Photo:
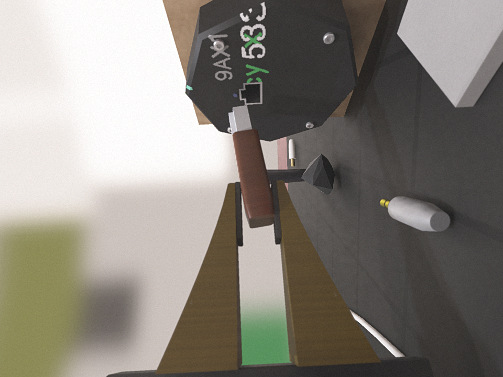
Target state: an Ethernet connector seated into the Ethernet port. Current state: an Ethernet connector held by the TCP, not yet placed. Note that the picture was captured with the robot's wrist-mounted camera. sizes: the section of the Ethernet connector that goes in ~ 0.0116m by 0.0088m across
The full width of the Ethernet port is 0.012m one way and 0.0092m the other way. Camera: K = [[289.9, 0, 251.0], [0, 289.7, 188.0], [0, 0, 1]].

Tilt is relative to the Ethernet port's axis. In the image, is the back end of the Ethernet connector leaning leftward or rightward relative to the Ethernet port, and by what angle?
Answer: Rightward, 7.1°
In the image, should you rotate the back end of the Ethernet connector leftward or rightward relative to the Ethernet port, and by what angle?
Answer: Leftward, 7.1°
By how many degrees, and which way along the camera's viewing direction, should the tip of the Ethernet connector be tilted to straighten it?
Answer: 2.2° away from the camera
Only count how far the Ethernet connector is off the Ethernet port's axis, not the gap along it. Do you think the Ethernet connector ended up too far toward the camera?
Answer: No
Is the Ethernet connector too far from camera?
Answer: Yes
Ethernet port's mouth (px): (253, 93)
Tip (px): (240, 114)
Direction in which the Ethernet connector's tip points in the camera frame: [-0.17, -0.89, 0.43]
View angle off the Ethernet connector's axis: 50.1 degrees
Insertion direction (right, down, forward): [-0.05, -0.88, 0.47]
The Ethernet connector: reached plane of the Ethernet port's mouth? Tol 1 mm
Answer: No
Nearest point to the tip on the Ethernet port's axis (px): (254, 108)
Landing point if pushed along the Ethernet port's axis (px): (239, 99)
